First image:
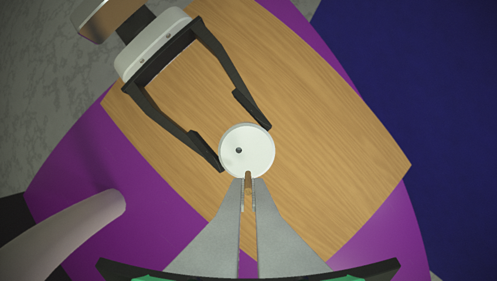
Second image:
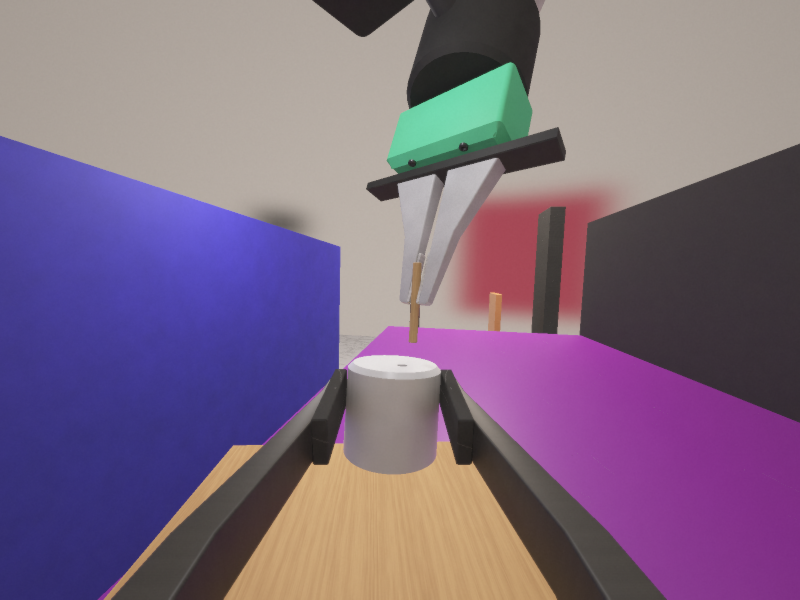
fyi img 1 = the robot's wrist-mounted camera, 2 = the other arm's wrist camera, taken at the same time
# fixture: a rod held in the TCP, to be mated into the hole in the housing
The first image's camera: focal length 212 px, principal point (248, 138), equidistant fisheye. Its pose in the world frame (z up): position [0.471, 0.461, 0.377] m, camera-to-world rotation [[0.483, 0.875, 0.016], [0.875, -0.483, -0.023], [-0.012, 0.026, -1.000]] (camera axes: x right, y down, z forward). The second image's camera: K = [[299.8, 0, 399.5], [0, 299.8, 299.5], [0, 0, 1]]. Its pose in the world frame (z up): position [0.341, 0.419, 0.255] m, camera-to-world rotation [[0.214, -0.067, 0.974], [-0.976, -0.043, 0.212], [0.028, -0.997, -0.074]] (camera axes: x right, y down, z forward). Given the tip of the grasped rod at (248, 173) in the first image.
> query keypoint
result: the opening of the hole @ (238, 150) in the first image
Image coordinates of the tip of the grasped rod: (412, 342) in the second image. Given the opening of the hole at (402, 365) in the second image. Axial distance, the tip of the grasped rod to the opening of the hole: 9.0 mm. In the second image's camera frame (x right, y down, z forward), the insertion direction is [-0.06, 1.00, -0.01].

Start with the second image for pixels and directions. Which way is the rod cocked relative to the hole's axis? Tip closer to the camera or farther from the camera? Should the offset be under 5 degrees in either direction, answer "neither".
neither
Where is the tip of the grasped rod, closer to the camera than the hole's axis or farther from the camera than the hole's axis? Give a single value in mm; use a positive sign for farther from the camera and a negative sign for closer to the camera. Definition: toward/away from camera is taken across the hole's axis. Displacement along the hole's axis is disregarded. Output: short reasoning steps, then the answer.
Tip at (412, 342), hole at (402, 365)
Gap along the axis ≈ 9.0 mm
Pushed straight in, it lands at (411, 359)
Its miss has a component of 6.5 px farther from the camera
Scale that way ≈ 0.39 px/mm
Offset = 6.5 / 0.39 = 16.7 mm
Final answer: 16.7
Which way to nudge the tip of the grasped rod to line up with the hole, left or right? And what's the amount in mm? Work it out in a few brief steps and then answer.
Tip at (412, 342), hole at (402, 365)
Gap along the axis ≈ 9.0 mm
Pushed straight in, it lands at (411, 359)
Its miss has a component of 9.4 px right
Scale that way ≈ 1.99 px/mm
Offset = 9.4 / 1.99 = 4.7 mm
Final answer: Left, 4.7 mm
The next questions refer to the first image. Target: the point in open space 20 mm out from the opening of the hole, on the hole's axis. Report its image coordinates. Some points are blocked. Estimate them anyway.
(238, 155)
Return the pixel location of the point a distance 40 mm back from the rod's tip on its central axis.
(248, 190)
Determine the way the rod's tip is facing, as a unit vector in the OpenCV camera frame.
[0.00, -0.08, 1.00]
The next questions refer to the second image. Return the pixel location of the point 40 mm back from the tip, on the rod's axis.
(417, 267)
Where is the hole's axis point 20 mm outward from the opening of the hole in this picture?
(404, 323)
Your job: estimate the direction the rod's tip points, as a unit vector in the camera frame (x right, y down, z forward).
[-0.06, 1.00, 0.02]
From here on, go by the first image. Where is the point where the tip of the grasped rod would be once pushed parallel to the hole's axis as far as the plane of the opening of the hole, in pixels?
(247, 170)
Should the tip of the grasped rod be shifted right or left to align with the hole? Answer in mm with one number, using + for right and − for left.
-7.0
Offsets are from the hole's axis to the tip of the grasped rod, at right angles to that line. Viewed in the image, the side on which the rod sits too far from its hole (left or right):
Right
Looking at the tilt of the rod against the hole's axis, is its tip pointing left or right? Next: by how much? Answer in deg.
Right, 1 degree
